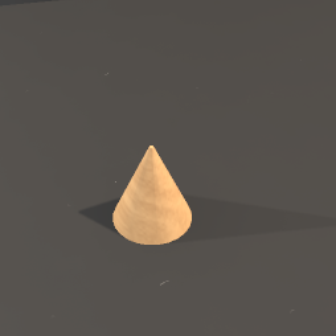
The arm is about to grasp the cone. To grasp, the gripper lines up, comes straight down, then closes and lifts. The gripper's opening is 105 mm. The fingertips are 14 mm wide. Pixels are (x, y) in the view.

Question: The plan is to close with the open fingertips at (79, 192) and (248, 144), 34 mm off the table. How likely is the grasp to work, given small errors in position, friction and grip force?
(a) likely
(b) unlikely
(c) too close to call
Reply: a
